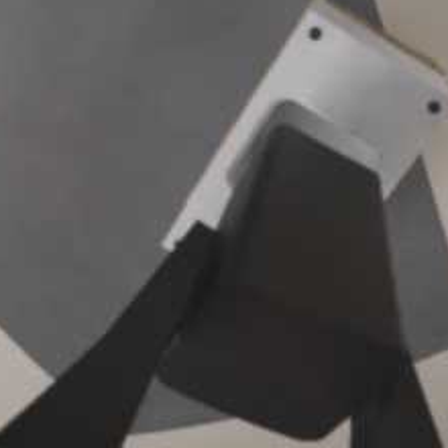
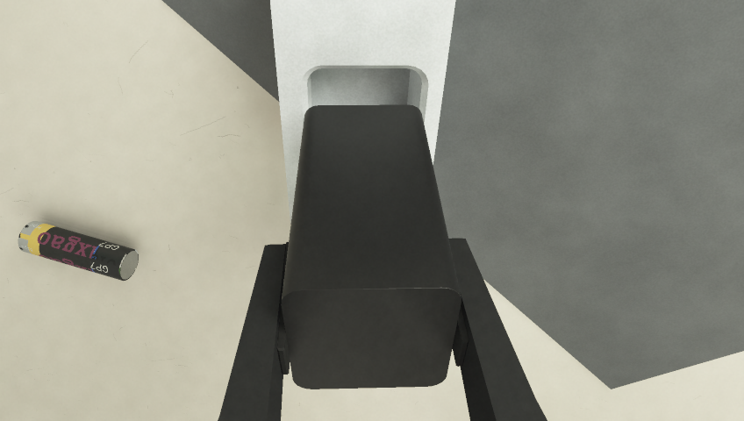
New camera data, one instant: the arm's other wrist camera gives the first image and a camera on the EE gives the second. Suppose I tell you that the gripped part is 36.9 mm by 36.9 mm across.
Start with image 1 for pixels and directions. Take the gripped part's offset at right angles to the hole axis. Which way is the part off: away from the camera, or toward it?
toward
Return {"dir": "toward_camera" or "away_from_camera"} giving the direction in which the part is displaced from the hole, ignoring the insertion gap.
{"dir": "toward_camera"}
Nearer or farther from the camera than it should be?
nearer
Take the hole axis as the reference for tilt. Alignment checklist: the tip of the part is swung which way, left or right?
left
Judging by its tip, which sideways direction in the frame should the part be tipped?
Right
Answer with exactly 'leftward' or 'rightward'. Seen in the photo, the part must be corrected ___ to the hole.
leftward
